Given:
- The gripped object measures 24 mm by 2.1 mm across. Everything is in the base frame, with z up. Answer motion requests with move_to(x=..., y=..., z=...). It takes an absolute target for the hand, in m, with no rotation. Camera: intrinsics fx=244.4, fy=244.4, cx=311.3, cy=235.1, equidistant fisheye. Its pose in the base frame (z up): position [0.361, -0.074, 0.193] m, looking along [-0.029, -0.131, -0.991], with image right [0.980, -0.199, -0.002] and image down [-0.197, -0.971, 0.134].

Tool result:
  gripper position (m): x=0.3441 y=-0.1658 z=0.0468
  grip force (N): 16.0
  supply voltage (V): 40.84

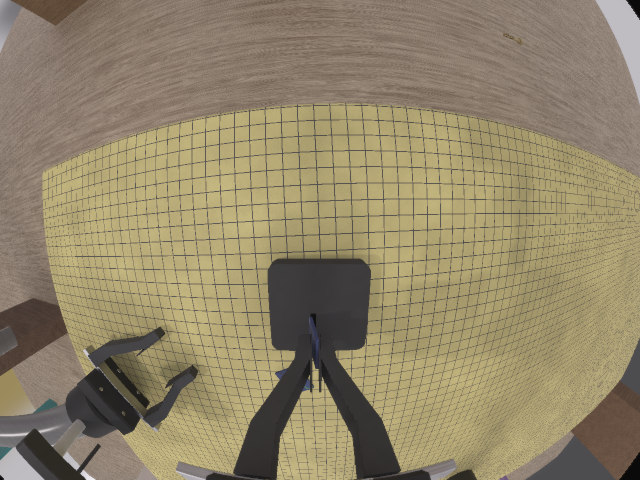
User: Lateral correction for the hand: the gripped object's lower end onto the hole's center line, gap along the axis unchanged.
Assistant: move_to(x=0.3462, y=-0.1653, z=0.0468)

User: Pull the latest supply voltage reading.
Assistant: 40.84 V
